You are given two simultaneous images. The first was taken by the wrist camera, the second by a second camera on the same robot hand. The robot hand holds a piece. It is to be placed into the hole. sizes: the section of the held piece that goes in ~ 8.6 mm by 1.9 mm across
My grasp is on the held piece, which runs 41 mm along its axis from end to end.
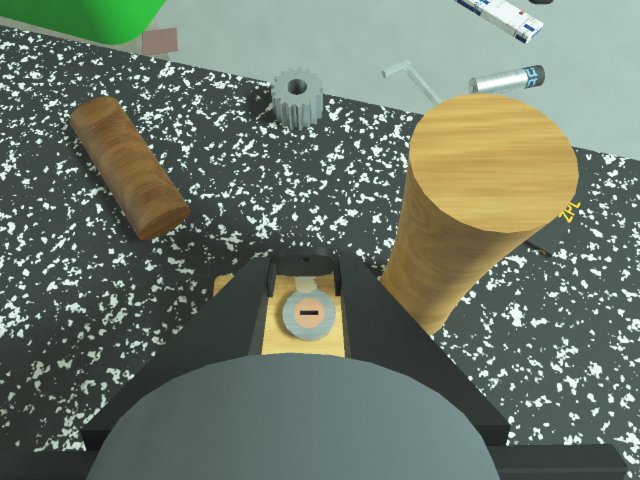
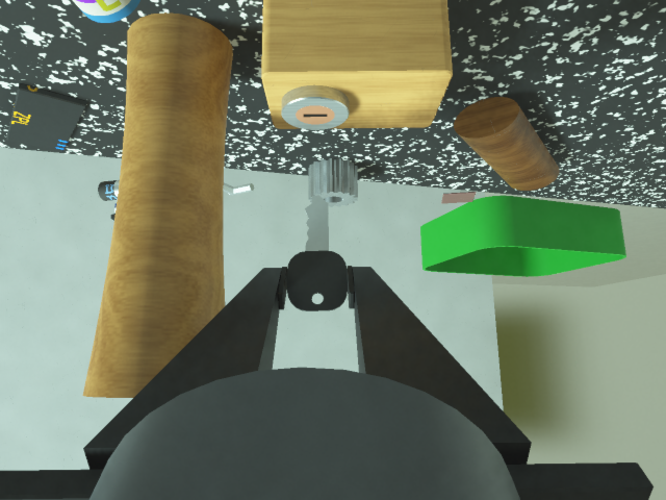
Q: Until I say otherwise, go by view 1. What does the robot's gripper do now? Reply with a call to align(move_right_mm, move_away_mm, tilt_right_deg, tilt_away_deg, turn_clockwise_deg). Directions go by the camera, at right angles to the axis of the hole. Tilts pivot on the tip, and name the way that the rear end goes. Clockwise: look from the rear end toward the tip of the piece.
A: align(0.1, -0.1, 1, 0, 0)
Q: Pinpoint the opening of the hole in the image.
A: (309, 312)
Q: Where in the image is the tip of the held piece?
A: (307, 290)
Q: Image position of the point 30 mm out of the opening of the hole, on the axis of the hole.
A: (307, 292)
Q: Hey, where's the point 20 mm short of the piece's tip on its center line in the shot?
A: (305, 273)
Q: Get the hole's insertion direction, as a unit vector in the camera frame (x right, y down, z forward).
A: [0.00, 0.43, 0.90]
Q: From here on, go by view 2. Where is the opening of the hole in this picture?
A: (315, 115)
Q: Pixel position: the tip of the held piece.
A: (315, 196)
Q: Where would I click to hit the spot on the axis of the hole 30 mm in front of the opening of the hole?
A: (315, 191)
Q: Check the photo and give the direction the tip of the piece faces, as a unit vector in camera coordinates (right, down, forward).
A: [-0.02, -0.97, 0.22]
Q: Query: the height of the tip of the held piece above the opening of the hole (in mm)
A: 31.6
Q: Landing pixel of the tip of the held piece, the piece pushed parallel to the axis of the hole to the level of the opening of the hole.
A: (315, 115)
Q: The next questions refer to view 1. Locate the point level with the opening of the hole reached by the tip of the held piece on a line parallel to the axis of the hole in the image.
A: (308, 312)
